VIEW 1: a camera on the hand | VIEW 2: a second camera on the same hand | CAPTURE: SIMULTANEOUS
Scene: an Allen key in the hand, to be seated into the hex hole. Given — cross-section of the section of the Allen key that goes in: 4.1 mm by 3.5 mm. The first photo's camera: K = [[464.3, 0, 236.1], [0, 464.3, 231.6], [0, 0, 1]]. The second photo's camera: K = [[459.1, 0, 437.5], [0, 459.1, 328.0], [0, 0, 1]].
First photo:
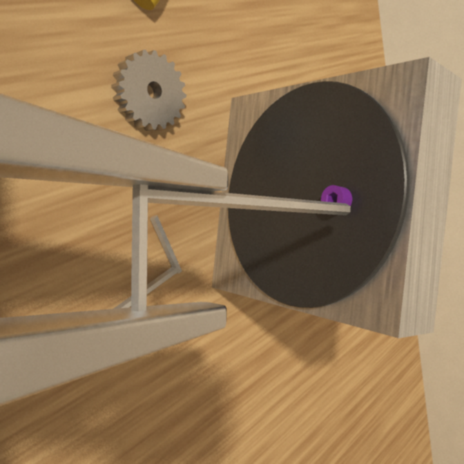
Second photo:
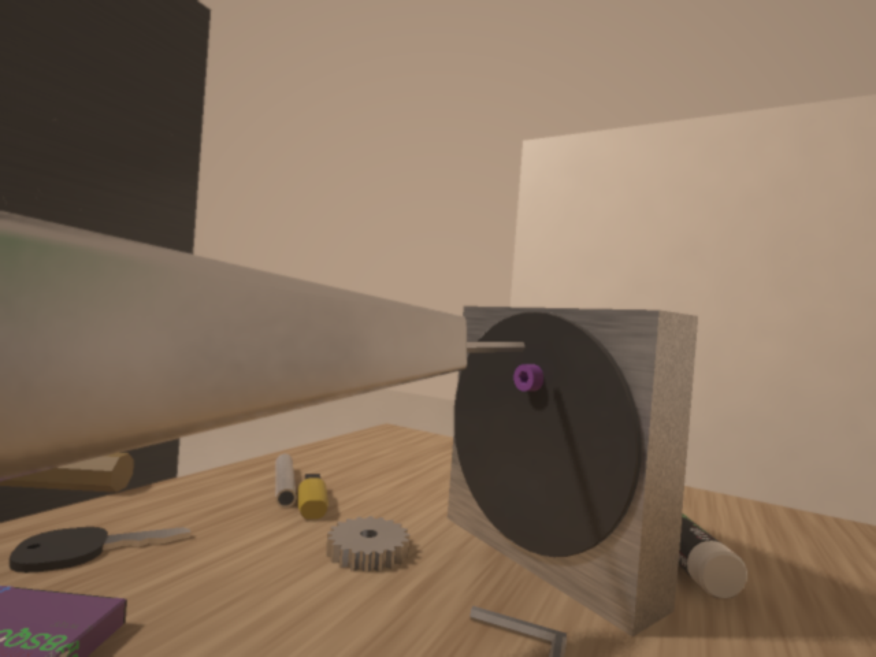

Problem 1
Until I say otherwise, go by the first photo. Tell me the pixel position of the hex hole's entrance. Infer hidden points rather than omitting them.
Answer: (331, 198)
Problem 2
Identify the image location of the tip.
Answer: (346, 209)
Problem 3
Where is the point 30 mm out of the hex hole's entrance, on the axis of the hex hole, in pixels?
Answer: (277, 188)
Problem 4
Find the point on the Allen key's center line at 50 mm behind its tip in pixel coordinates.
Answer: (235, 201)
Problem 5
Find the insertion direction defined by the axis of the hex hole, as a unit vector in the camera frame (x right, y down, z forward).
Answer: [0.74, 0.07, 0.66]
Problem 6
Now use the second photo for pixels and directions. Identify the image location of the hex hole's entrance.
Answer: (523, 377)
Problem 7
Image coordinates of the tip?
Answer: (521, 346)
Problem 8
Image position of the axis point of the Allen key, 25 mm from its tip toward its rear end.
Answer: (472, 347)
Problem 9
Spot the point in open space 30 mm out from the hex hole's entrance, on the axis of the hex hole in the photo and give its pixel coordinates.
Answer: (463, 378)
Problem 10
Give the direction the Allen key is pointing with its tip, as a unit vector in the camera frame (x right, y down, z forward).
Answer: [0.77, 0.02, 0.63]
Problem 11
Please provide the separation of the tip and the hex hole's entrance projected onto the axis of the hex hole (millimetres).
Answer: 7.1 mm
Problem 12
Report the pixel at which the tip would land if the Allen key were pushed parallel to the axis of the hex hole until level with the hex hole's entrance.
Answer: (534, 347)
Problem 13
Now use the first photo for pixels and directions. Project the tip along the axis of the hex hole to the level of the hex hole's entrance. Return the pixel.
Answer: (358, 211)
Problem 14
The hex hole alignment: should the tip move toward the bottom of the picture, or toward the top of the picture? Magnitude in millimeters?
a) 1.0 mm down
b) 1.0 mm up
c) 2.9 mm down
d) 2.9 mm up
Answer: d
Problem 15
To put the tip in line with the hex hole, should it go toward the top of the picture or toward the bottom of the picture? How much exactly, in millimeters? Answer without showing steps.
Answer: up, 2.9 mm
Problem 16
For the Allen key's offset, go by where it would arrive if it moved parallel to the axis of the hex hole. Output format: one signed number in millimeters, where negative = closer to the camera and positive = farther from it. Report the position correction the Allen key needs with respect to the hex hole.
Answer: 12.6
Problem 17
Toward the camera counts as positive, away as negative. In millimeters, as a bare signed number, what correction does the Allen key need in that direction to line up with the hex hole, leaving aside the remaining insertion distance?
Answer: -12.6
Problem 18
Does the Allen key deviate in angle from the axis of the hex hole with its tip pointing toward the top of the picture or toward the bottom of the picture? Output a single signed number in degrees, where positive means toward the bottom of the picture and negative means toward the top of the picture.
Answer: -3.3
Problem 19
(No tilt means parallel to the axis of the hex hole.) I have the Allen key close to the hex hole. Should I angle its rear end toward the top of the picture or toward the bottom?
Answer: Top
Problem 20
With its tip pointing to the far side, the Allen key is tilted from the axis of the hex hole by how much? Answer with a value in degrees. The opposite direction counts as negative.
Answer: -1.8
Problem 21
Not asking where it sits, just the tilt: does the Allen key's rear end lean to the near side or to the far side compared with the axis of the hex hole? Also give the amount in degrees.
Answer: far side, 1.8 deg
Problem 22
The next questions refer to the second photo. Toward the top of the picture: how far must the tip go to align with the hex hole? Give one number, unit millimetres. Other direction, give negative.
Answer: -11.8
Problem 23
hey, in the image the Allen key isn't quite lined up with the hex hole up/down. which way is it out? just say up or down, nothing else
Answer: up
